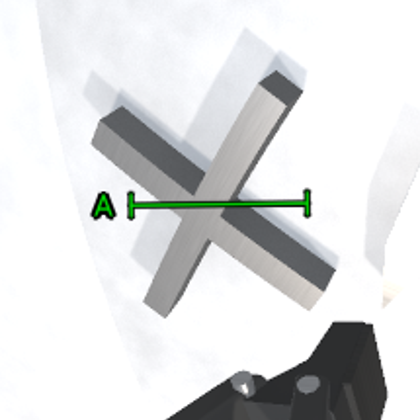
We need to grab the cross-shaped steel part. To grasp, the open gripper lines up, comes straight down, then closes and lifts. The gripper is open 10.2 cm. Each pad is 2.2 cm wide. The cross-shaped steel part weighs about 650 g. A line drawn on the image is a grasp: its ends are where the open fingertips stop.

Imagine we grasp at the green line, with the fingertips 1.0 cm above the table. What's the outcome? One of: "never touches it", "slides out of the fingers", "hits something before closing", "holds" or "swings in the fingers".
holds
